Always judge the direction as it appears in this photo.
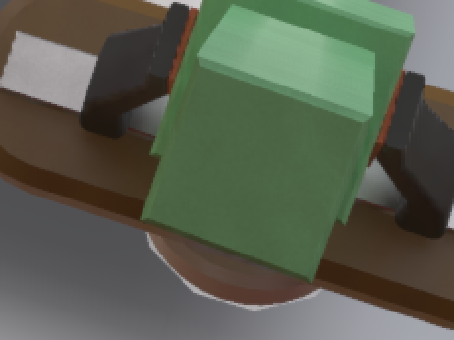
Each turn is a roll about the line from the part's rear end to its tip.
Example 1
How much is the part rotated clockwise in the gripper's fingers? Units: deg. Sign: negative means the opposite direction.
2.5
